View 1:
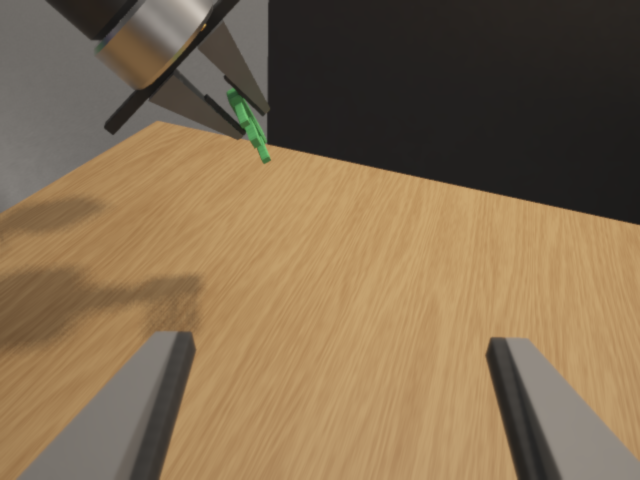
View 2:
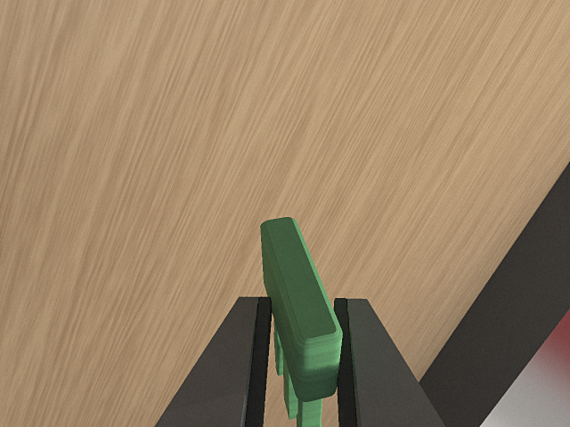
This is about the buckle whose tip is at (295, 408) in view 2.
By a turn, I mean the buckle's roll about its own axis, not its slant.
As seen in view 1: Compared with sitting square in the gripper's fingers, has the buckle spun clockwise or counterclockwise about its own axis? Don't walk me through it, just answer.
Clockwise
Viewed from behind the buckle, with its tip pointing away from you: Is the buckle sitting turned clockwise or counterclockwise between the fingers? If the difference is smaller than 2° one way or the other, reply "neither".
Counterclockwise
